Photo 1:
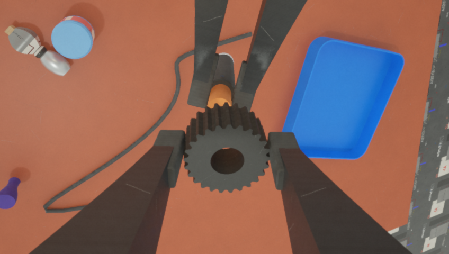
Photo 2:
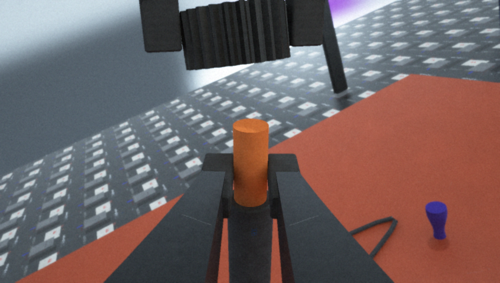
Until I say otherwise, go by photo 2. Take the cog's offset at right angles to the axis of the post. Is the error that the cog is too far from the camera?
Yes
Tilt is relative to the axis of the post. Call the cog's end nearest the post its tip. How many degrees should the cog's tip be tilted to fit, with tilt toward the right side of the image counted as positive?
-7.0°
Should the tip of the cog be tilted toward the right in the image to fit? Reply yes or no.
no
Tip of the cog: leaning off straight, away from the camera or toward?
Toward
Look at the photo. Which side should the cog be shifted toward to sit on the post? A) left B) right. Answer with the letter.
B
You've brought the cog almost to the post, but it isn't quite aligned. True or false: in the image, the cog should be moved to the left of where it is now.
False
